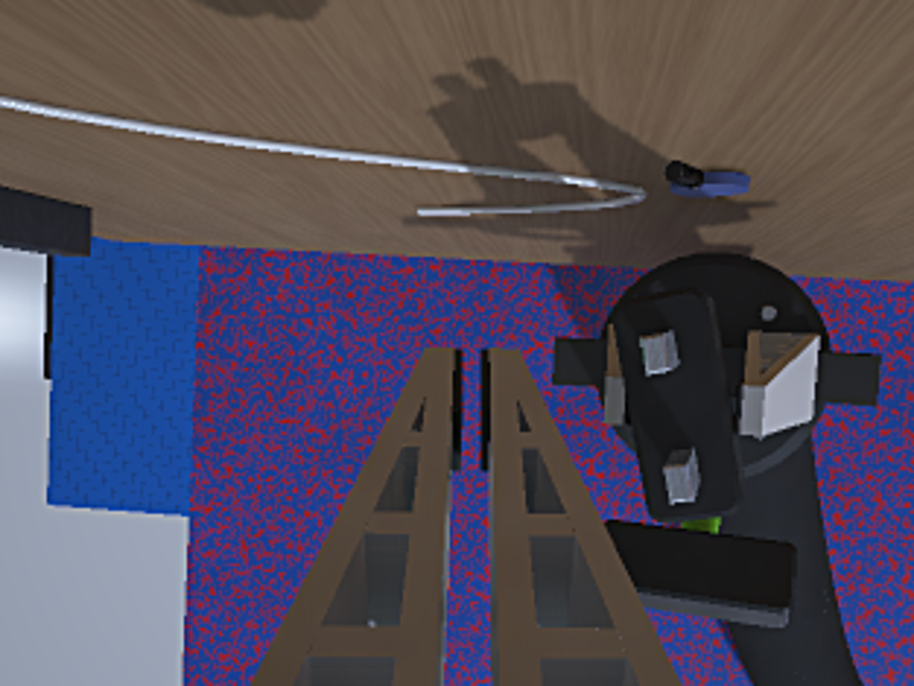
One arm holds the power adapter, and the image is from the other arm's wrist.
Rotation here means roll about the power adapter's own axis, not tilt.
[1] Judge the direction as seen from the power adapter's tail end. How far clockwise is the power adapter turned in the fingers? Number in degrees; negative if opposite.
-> 14

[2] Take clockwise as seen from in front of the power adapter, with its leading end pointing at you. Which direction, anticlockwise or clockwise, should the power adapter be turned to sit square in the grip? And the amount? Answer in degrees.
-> clockwise, 14°

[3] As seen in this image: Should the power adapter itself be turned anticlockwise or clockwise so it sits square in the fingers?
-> clockwise
